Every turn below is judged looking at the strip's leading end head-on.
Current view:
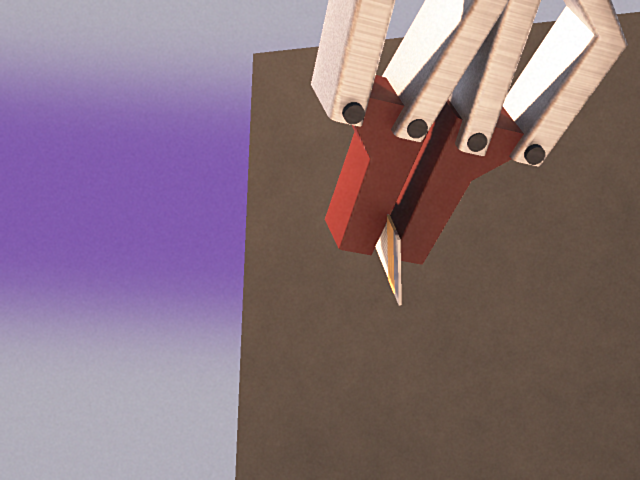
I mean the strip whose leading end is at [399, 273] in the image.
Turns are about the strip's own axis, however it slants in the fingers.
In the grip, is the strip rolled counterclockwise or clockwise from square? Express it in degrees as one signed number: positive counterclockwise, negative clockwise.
24.4
